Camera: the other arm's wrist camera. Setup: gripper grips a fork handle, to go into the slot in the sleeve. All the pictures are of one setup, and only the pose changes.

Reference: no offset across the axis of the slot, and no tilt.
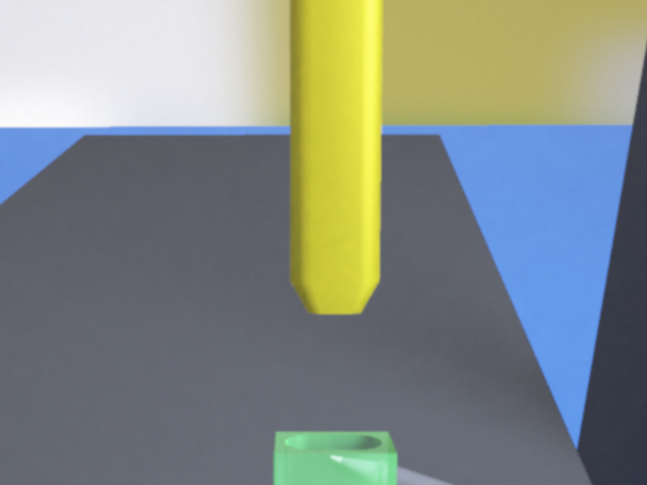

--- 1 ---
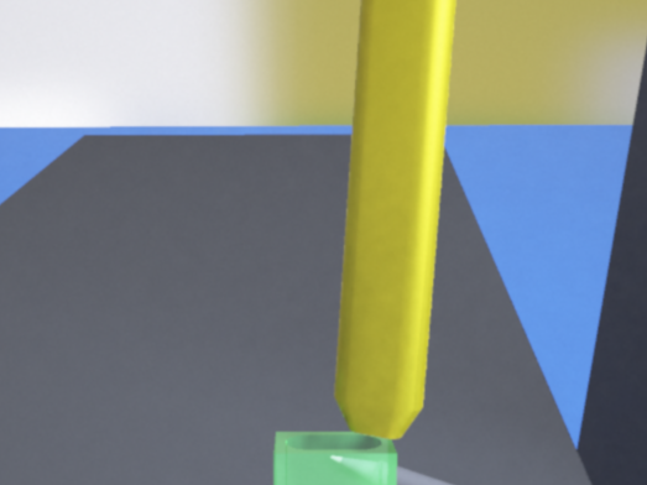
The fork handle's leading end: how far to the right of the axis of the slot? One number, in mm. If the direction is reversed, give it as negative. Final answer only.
5

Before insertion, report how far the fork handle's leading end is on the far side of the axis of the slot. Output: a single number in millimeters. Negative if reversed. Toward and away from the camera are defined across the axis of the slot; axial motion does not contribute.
-3

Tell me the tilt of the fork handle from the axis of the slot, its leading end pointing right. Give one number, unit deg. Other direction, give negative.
-3.4

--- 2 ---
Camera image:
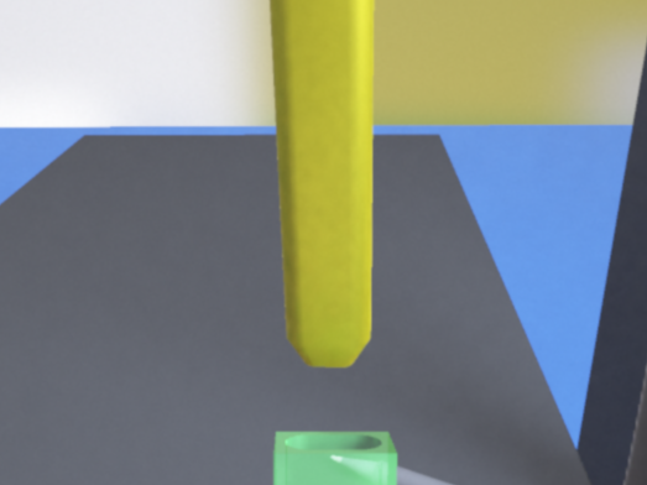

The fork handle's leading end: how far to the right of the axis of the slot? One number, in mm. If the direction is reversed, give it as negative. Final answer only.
-1

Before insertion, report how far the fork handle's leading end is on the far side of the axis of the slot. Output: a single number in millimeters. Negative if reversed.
6

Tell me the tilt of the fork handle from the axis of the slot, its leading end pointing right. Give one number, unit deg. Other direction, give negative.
1.2

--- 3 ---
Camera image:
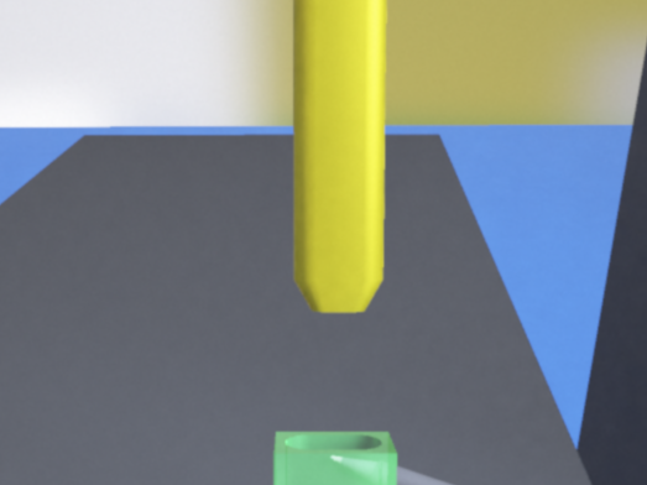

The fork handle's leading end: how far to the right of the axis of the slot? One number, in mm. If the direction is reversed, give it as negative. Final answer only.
0

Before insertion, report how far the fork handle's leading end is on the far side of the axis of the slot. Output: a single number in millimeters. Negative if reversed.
0

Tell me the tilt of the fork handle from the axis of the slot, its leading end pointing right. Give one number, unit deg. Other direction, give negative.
0.0

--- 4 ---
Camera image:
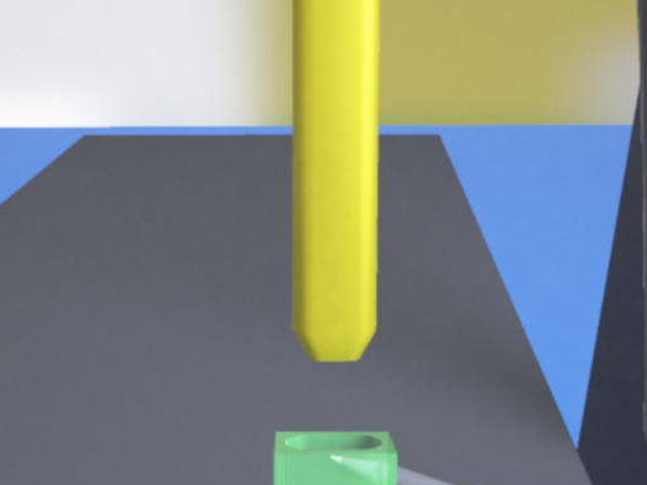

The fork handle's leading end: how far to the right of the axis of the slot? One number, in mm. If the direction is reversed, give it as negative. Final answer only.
0

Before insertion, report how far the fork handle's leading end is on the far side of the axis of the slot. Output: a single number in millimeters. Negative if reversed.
7

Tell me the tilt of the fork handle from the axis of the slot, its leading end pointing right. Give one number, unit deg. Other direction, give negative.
0.1

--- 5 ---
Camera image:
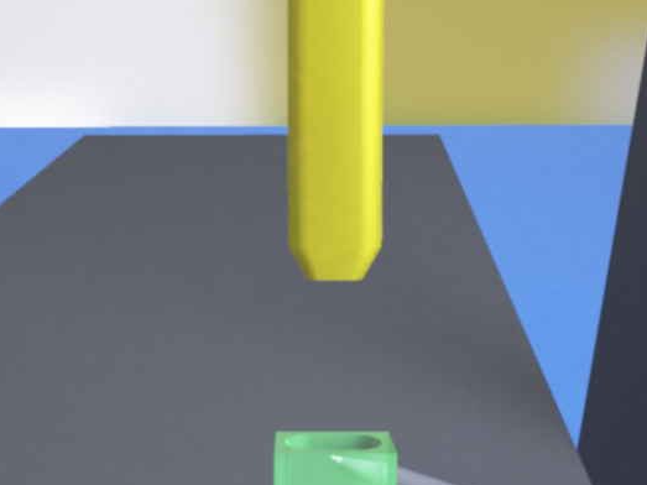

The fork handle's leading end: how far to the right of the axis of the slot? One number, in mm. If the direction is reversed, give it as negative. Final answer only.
0

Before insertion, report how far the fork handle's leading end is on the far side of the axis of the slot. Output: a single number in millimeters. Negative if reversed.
-3

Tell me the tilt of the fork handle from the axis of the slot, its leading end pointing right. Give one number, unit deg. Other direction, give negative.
0.1

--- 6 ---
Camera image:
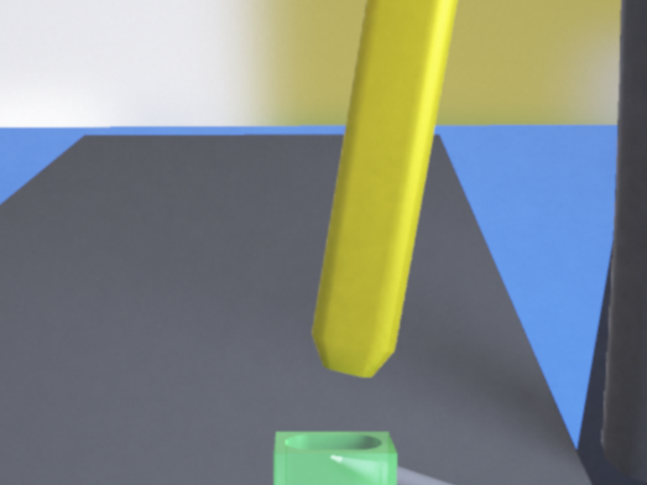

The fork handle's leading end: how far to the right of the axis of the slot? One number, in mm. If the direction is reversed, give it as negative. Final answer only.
2

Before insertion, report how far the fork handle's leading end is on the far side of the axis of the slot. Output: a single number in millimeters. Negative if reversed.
3

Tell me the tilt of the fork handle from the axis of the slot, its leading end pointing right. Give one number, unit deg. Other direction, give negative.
-9.1

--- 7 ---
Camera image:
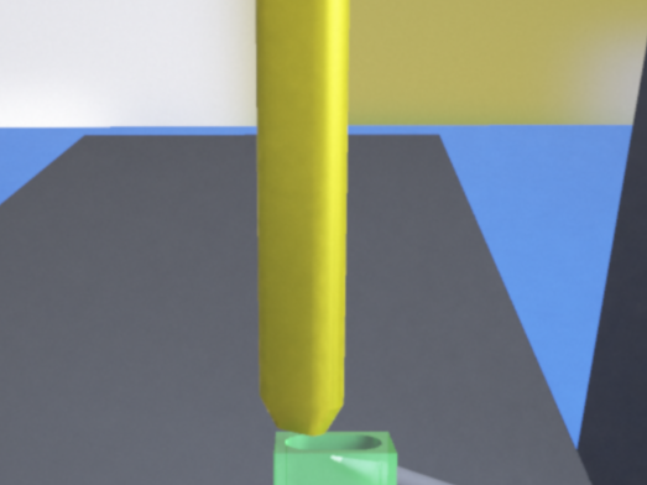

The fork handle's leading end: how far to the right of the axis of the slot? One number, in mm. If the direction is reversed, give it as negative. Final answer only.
-4

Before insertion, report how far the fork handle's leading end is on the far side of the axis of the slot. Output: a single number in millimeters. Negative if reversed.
-3

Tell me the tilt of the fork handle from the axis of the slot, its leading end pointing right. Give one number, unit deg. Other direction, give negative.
-0.2
